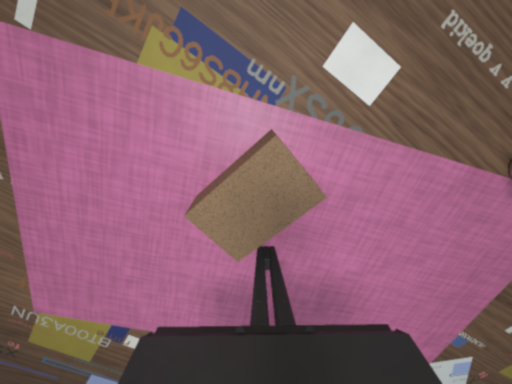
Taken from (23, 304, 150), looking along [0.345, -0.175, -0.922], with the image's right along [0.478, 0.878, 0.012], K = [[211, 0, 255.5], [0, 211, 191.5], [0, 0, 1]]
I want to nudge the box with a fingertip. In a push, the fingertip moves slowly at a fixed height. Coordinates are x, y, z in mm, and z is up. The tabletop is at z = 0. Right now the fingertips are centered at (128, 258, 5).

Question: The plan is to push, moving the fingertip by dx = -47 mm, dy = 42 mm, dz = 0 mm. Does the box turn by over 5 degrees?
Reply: Yes
